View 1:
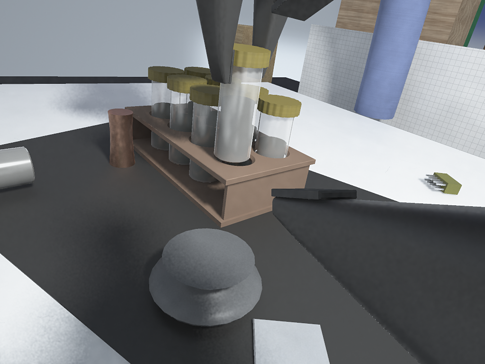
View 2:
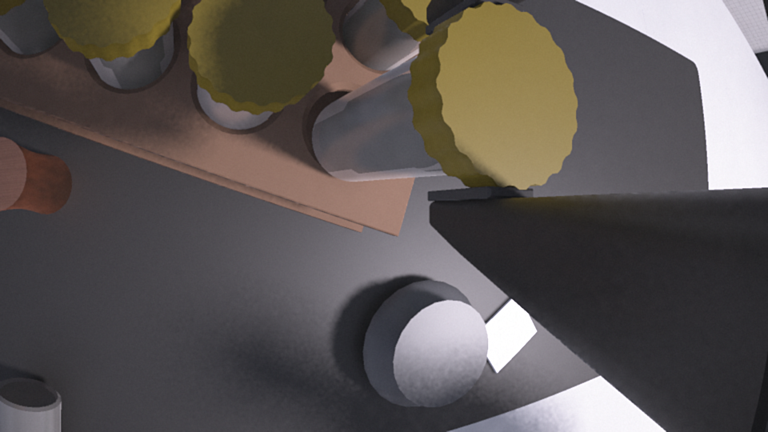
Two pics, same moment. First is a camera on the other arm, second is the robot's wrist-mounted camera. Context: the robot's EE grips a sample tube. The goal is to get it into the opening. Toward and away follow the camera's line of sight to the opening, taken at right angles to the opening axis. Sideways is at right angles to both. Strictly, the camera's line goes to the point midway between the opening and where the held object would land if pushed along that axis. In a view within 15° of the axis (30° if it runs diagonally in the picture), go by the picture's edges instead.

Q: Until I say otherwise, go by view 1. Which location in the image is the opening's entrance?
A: (234, 157)
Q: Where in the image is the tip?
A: (231, 155)
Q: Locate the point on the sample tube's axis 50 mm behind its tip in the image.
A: (240, 88)
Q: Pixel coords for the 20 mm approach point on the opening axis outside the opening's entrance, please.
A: (237, 132)
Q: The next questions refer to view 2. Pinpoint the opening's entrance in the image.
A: (348, 128)
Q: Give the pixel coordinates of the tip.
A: (351, 139)
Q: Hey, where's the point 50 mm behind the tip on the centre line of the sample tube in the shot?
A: (437, 114)
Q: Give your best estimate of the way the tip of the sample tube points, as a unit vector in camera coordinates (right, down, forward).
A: [-0.46, -0.04, 0.89]
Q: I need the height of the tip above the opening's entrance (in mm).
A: 2.7 mm
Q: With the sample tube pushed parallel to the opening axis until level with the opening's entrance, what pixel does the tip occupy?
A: (348, 141)
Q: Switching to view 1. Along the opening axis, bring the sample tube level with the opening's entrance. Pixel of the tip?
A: (231, 158)
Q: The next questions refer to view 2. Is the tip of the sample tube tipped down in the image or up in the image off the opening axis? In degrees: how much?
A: up, 2.4°
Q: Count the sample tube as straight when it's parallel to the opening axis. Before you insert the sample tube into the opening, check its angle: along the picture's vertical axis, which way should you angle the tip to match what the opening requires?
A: Down
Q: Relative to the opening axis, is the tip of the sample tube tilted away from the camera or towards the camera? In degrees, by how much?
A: towards, 0.2°
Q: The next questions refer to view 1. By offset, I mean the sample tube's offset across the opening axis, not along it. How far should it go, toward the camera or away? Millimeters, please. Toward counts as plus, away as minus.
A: -3.7 mm
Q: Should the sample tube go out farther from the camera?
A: Yes
